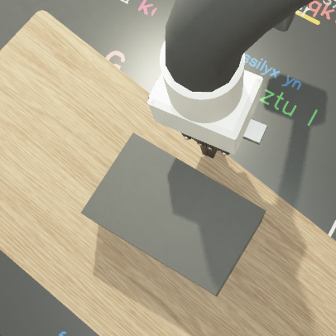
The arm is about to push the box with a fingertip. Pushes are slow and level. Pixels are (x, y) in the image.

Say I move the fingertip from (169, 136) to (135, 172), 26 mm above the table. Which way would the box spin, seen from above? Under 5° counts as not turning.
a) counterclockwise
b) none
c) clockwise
a
